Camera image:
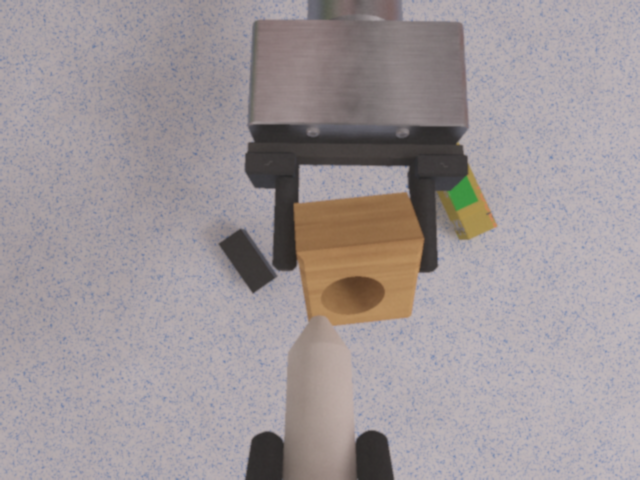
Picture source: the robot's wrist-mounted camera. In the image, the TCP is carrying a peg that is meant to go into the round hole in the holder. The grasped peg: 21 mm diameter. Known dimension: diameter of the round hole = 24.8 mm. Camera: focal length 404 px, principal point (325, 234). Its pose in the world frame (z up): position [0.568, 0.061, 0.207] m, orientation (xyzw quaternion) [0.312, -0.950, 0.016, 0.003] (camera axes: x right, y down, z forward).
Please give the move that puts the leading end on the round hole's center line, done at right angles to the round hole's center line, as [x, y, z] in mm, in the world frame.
[-12.7, -6.1, -4.4]

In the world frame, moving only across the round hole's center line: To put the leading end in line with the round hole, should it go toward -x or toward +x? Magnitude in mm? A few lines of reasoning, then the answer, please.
Move to the right ≈ 13.3 mm, along [-0.72, -0.69, 0.02]
Move away from the viewer ≈ 6.4 mm, along [-0.48, 0.48, -0.73]
x: 13.3 × -0.72 + 6.4 × -0.48 = -12.6 mm
=> -x, 12.6 mm

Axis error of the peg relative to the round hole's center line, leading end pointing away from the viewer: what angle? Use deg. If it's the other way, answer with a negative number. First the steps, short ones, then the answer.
If it were straight, the peg would be seen about 57° from end-on
It's seen about 66° from end-on
Its rear end leans 66 - 57 = 9° away from the viewer, so its leading end points toward the viewer
=> -9

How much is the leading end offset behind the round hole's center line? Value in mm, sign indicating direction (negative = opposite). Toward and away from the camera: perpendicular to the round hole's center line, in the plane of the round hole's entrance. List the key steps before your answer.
Leading end at (319, 318), round hole at (353, 296)
Gap along the axis ≈ 12.2 mm
Pushed straight in, it lands at (316, 291)
Its miss has a component of 10.1 px toward the viewer
Scale that way ≈ 1.57 px/mm
Offset = 10.1 / 1.57 = 6.4 mm
=> -6.4

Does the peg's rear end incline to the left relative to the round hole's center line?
Yes

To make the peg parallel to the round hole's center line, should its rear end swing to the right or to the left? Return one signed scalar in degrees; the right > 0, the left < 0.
5

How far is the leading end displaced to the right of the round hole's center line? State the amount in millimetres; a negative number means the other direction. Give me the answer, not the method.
-13.3

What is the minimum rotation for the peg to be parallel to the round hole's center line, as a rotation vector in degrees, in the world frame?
[9, 3, 4]
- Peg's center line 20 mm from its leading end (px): (319, 376)
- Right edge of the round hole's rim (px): (384, 292)
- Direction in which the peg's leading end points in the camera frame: [-0.01, -0.81, 0.58]
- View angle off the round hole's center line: 55°
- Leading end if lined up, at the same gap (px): (357, 323)
